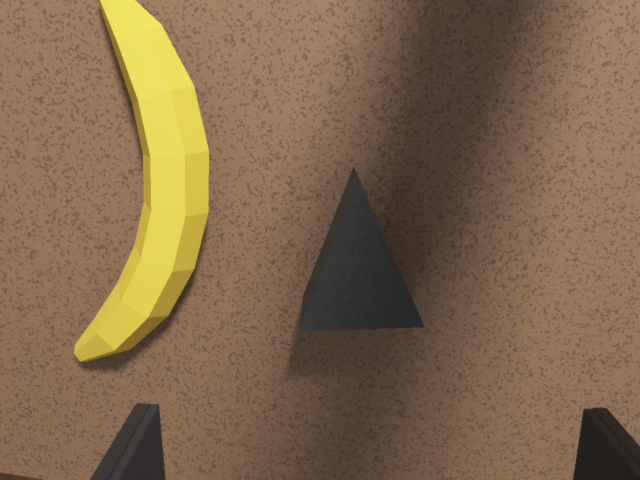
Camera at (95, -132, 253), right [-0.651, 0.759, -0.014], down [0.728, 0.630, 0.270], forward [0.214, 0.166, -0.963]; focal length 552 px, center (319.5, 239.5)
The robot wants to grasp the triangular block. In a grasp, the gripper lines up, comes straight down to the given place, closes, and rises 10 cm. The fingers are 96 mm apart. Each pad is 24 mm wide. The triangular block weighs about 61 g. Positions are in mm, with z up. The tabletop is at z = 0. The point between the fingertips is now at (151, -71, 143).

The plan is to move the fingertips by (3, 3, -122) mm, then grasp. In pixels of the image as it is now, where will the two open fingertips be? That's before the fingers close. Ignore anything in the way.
(241, 283) and (456, 285)

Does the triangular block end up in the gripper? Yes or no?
Yes

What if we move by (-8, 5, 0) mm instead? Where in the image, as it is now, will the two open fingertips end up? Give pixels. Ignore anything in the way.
(202, 438) and (618, 443)

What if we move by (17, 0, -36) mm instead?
(165, 408) and (482, 411)
